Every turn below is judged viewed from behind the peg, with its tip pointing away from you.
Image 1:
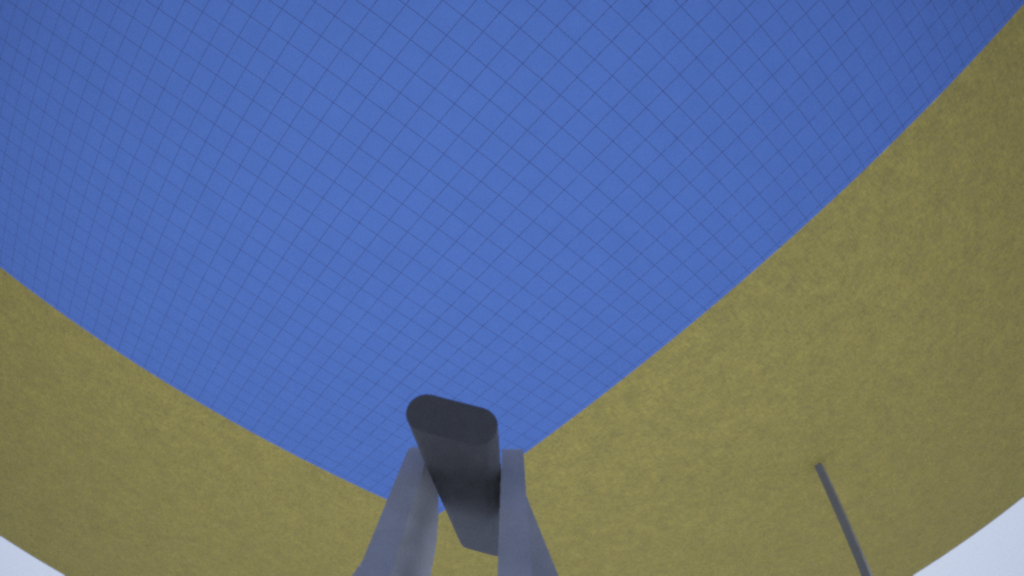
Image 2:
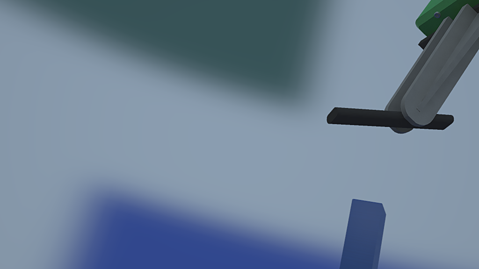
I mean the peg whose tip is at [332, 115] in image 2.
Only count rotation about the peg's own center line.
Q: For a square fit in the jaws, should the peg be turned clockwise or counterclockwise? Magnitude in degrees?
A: Counterclockwise, 15°
